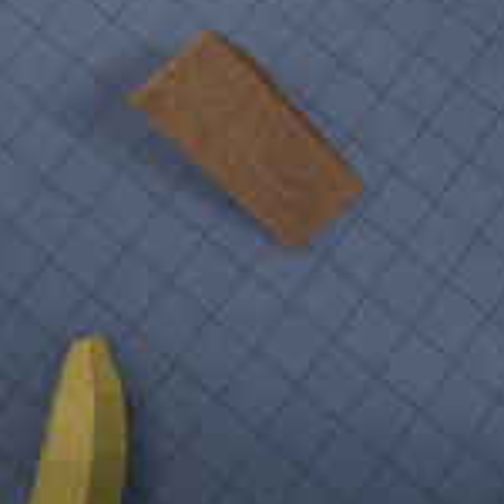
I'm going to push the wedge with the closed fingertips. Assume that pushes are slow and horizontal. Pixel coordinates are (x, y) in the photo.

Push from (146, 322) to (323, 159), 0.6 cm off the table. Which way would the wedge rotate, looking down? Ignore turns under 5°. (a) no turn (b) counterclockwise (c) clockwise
b
